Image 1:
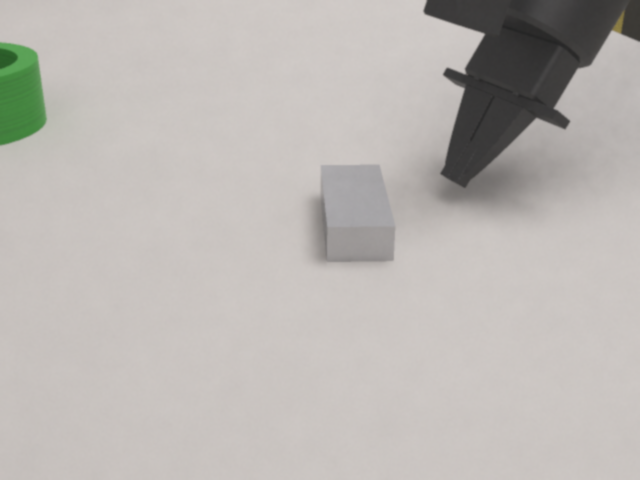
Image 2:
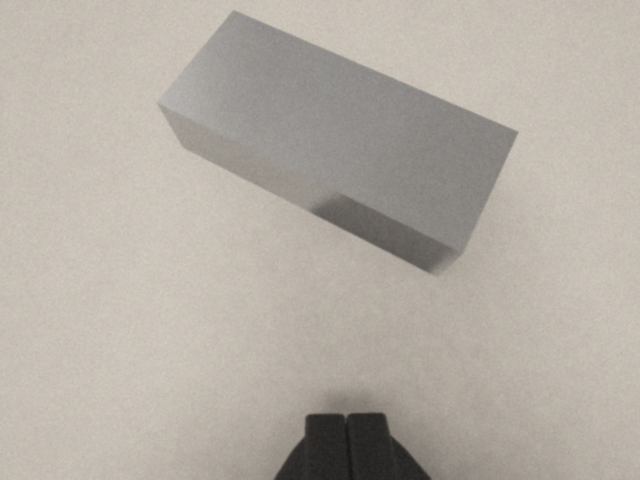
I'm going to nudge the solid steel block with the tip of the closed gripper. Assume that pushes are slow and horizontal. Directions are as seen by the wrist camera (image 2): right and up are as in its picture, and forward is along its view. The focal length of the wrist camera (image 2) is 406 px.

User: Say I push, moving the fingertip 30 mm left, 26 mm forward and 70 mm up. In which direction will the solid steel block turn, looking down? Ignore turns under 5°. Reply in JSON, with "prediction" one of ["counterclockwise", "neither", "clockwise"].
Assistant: {"prediction": "clockwise"}
